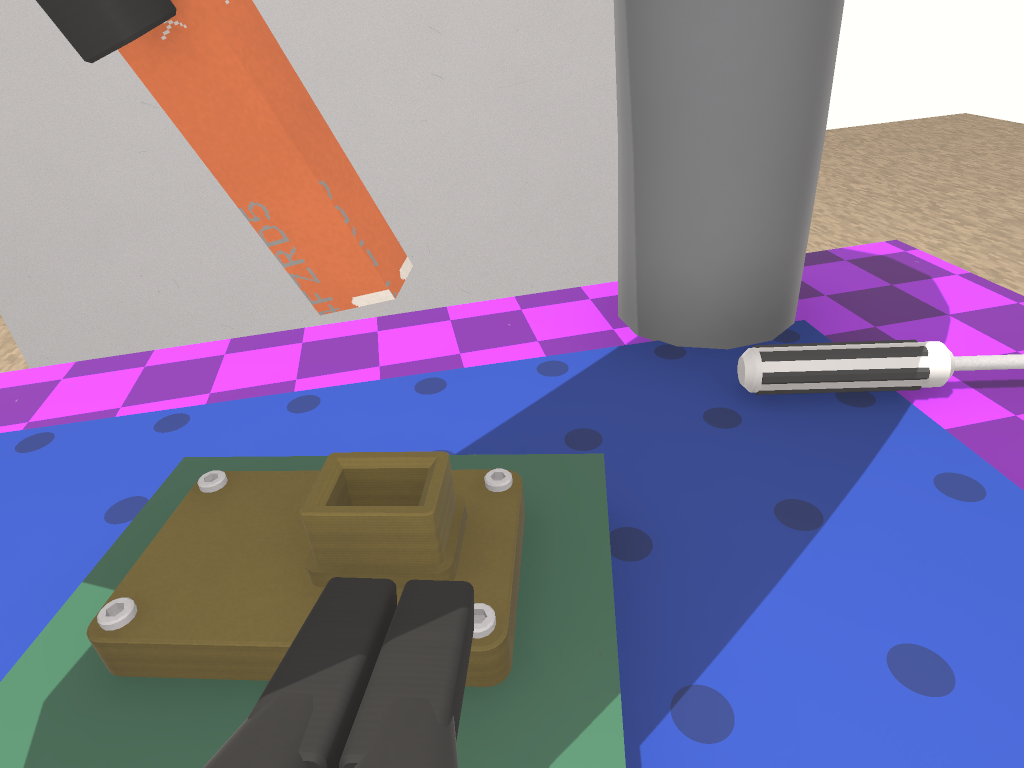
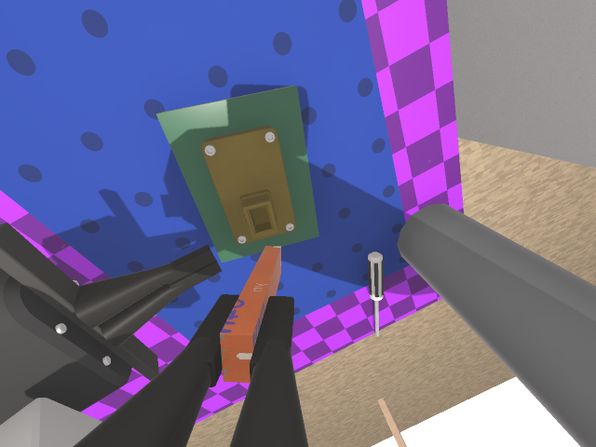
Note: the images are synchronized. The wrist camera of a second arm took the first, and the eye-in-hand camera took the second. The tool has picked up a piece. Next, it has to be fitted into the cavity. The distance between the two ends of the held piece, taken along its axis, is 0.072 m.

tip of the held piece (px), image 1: (366, 291)
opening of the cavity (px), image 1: (377, 480)
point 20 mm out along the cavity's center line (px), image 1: (357, 395)
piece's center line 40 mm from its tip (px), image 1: (206, 56)
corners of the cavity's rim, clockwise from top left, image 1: (341, 462), (428, 461), (416, 500), (322, 500)
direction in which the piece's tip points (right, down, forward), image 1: [0.39, 0.69, 0.62]
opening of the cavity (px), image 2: (261, 221)
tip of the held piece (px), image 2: (273, 259)
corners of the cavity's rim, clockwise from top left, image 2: (249, 211), (266, 207), (272, 229), (256, 233)
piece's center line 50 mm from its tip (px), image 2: (254, 311)
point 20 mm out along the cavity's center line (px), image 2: (263, 235)
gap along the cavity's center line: 39 mm
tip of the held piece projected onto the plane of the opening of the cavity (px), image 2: (266, 225)
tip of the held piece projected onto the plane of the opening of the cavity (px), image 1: (403, 471)

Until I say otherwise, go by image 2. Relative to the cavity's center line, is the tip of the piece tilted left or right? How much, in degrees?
right, 12°

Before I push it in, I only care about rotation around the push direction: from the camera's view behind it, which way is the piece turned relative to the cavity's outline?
Clockwise

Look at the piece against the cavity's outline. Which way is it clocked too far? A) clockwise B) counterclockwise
A

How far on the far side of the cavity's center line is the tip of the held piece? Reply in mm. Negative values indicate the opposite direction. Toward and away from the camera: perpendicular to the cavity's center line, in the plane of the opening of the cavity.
4

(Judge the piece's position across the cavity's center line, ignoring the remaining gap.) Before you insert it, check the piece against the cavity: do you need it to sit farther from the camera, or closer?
Closer

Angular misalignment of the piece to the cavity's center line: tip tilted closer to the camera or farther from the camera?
farther

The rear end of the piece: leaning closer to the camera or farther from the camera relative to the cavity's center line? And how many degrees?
closer, 18°
